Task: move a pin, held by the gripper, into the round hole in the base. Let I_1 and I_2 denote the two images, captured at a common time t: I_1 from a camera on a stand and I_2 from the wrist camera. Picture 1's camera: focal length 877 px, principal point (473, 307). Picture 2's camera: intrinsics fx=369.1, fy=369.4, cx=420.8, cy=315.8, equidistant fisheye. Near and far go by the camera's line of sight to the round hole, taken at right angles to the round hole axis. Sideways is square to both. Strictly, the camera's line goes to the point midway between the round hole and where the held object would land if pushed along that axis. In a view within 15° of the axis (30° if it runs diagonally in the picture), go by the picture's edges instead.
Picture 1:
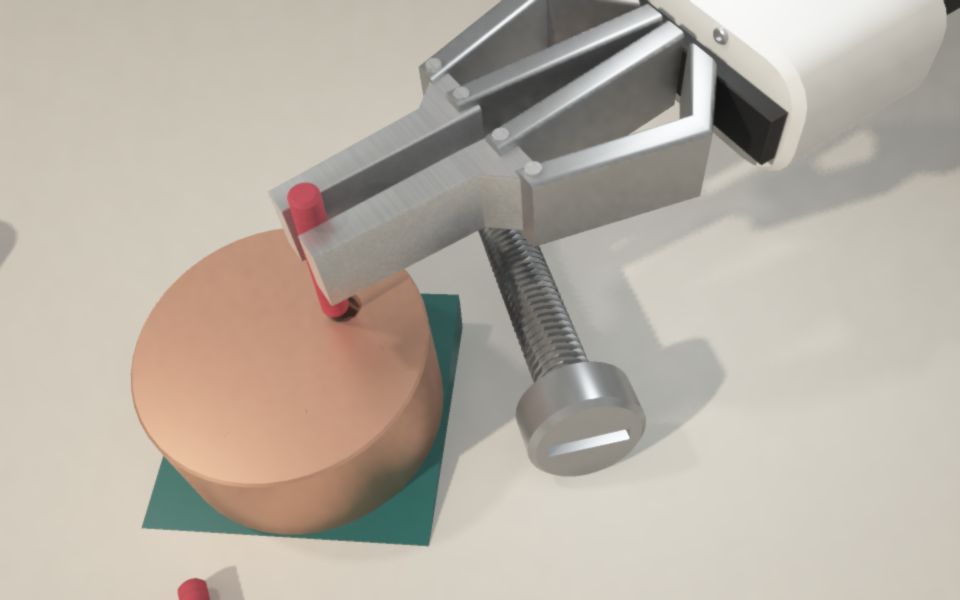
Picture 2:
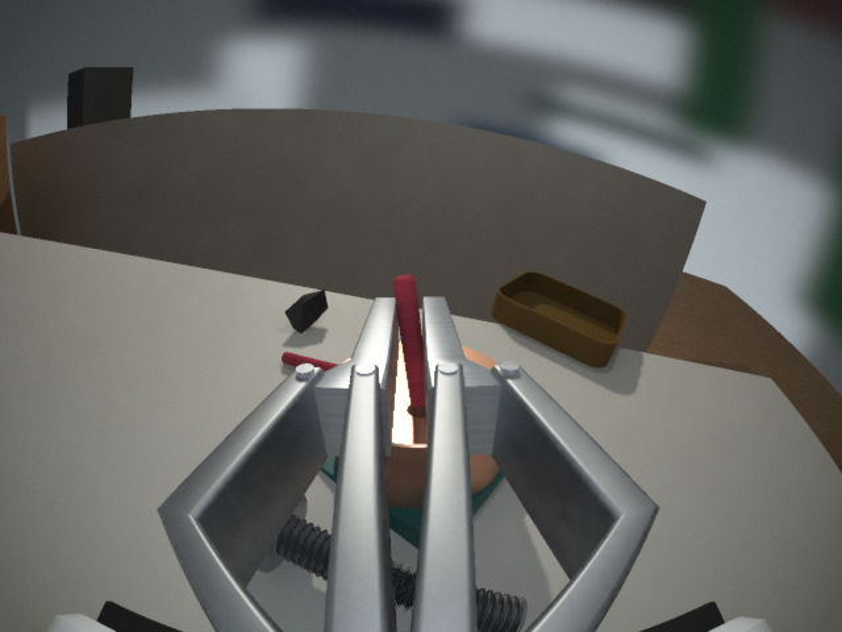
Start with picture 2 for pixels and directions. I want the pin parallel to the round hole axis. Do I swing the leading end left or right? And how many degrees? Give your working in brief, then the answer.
Leading end at (420, 403)
50 mm back along its center line: (406, 295)
If it were straight, that would be at (418, 293)
The difference has a component of 12.7 px left
At about 2.69 px/mm, that's 12.7 / 2.69 = 4.7 mm
Its rear end leans asin(4.7 / 50) = 5° that way, so its leading end points right
Final answer: 5° left

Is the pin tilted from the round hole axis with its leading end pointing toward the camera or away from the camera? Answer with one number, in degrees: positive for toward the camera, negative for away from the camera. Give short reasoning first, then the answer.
If it were straight, the pin would be seen about 54° from end-on
It's seen about 52° from end-on
Its rear end leans 54 - 52 = 2° toward the camera, so its leading end points away from the camera
Final answer: -2

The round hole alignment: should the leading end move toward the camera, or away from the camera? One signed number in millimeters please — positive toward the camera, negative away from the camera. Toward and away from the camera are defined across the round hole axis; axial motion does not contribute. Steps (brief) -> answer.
Picture 2: leading end at (420, 403), round hole at (419, 409)
Picture 1: leading end at (335, 306), round hole at (343, 306)
Let g be the gap along the axis, d the offset away from picture 2's camera, and s the offset to the right in picture 2
s ≈ 0.2 mm
In picture 2 it looks 2.8 mm out along the axis: 0.8 g + 0.6 d = 2.8
In picture 1 it looks -2.2 mm across the axis (right is positive): -0.98 d - 0.19 s = -2.2
Solving: g = 1.8 mm, d = 2.2 mm
Final answer: 2.2

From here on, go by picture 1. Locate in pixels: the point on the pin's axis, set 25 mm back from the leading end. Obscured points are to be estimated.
(322, 262)

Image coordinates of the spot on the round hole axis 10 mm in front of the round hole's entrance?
(336, 288)

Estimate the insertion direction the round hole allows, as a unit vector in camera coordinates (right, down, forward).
[0.08, 0.55, 0.83]

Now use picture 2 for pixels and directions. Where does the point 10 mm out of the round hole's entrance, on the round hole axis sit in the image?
(419, 390)

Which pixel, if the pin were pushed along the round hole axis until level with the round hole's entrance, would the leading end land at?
(420, 406)

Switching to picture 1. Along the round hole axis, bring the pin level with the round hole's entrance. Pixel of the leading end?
(336, 310)

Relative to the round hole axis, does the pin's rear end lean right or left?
Right

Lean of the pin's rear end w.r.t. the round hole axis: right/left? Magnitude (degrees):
3° right
